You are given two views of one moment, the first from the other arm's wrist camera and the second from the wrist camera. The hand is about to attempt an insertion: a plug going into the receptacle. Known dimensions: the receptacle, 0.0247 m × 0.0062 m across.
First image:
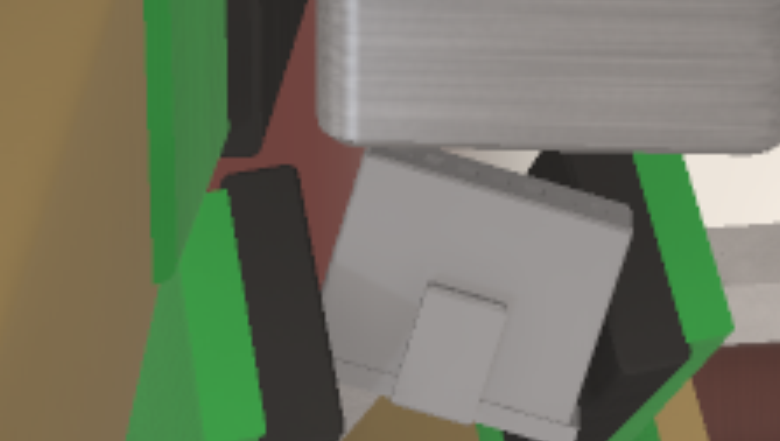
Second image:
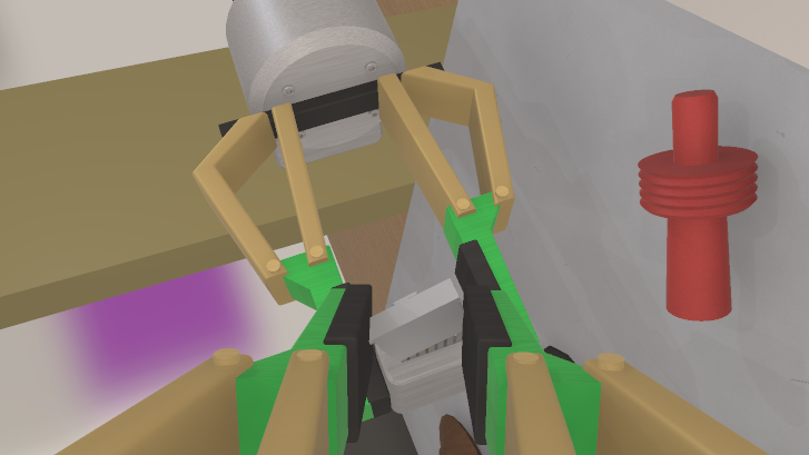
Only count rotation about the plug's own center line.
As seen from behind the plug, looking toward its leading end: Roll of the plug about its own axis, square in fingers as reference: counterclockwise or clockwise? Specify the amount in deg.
21.8 deg counterclockwise

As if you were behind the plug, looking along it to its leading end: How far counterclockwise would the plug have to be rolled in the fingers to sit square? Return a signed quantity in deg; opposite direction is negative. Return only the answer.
-21.8
